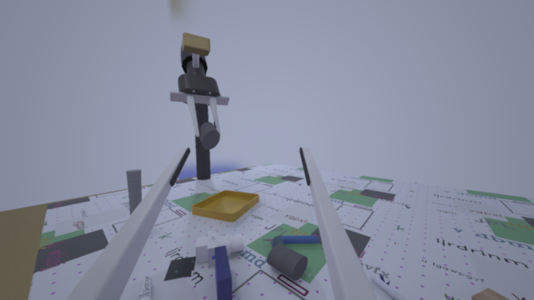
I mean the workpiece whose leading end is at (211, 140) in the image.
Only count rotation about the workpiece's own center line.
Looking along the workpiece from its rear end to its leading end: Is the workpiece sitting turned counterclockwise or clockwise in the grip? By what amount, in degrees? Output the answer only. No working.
Counterclockwise, 24°

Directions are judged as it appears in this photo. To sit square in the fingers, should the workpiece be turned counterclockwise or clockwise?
Counterclockwise

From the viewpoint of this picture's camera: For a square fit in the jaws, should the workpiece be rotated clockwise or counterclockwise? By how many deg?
Counterclockwise, 24°
